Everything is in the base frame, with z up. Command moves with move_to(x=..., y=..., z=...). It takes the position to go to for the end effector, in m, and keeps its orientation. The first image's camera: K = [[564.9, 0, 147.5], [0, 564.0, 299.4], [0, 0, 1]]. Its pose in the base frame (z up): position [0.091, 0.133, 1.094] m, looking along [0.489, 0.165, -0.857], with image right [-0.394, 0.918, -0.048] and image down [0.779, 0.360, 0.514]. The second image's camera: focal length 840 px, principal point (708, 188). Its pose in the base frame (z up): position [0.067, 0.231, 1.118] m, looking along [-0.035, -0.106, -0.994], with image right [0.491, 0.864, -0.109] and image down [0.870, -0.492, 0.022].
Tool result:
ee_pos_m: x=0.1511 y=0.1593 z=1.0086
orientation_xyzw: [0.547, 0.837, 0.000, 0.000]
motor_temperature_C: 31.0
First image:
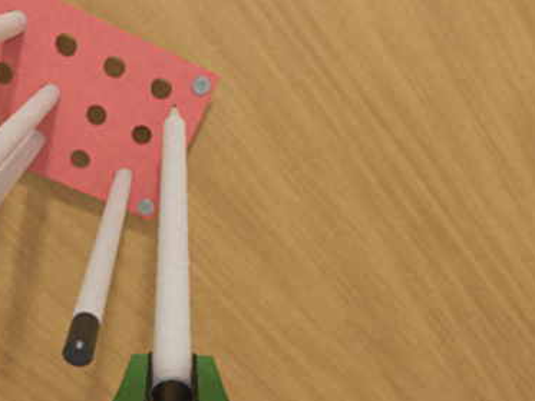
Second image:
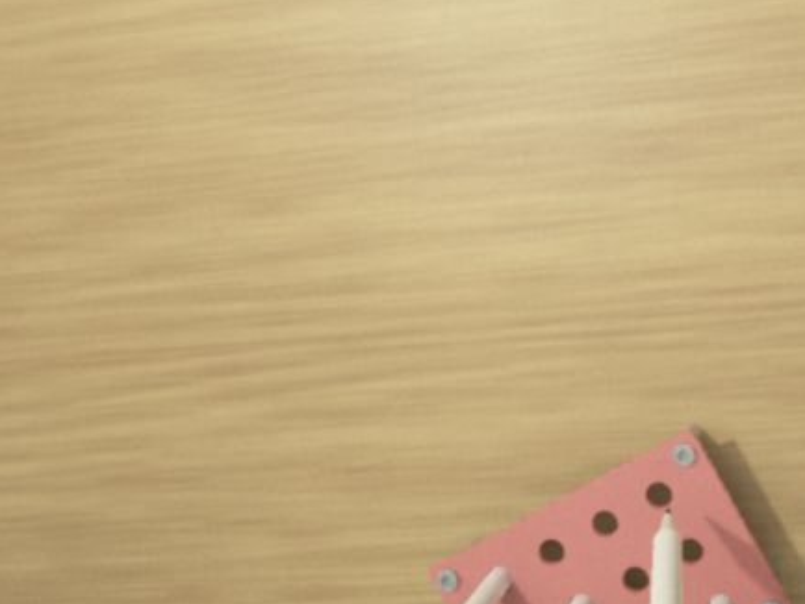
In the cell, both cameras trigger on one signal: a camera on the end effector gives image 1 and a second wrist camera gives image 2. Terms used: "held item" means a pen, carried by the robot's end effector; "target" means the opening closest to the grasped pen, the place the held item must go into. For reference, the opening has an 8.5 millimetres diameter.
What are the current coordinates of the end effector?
x=0.1511 y=0.1593 z=1.0086
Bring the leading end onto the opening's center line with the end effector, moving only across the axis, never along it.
move_to(x=0.1507, y=0.1533, z=1.0086)
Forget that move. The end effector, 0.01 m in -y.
move_to(x=0.1511, y=0.1493, z=1.0086)
